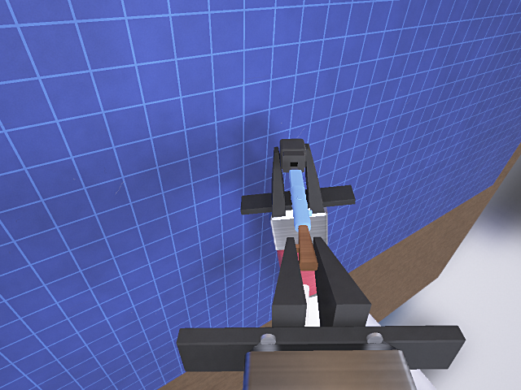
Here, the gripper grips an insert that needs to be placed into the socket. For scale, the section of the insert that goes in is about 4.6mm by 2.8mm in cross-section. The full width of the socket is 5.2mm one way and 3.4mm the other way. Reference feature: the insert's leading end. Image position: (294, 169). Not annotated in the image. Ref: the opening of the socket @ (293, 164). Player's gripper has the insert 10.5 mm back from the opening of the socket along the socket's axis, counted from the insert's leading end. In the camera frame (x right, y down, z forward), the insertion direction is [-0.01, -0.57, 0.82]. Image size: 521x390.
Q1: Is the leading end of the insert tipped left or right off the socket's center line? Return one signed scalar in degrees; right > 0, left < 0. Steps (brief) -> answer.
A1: Leading end at (294, 169)
50 mm back along its center line: (301, 218)
If it were straight, that would be at (301, 217)
The difference has a component of 0.2 px left
At about 1.93 px/mm, that's 0.2 / 1.93 = 0.1 mm
Its rear end leans asin(0.1 / 50) = 0° that way
=> 0
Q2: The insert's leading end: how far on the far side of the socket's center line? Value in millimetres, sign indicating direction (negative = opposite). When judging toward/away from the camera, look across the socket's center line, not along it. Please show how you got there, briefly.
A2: Leading end at (294, 169), socket at (293, 164)
Gap along the axis ≈ 10.5 mm
Pushed straight in, it lands at (293, 161)
Its miss has a component of 2.3 px to the near side
Scale that way ≈ 1.29 px/mm
Offset = 2.3 / 1.29 = 1.8 mm
=> -1.8
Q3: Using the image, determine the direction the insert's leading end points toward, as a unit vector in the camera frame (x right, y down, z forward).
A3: [-0.01, -0.57, 0.82]
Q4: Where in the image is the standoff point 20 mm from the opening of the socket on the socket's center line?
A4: (296, 179)
